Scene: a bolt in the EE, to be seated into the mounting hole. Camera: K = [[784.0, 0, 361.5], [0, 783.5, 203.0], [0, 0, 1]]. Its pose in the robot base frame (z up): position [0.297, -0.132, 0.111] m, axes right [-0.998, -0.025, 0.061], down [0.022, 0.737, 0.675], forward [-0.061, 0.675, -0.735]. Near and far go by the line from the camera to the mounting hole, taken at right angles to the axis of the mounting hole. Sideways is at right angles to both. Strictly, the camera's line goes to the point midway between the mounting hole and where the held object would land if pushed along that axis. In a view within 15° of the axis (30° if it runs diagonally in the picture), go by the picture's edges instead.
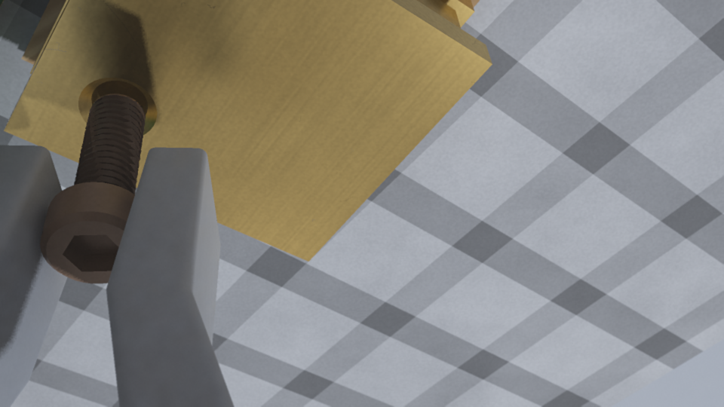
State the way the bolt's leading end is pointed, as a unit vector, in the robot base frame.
[0.07, 0.01, -1.00]
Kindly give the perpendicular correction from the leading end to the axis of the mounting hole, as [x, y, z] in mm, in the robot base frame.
[0.8, 1.5, 0.0]
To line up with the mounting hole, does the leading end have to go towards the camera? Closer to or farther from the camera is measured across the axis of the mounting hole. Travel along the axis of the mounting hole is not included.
no
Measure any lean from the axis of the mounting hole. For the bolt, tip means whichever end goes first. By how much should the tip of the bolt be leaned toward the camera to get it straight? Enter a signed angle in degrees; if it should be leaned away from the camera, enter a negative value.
2°
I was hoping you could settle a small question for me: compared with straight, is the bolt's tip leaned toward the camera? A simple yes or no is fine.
No
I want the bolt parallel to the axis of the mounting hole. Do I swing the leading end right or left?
right
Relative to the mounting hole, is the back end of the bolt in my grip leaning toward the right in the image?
Yes
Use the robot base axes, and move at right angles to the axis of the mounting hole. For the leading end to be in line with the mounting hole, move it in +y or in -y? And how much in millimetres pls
+y, 1.5 mm
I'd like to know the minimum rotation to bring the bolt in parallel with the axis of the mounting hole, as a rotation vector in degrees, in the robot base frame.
[0, 4, 0]
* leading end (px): [117, 114]
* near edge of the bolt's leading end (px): [123, 94]
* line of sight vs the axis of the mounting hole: 38°
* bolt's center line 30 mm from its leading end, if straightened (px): [85, 228]
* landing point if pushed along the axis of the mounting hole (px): [121, 103]
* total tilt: 4°
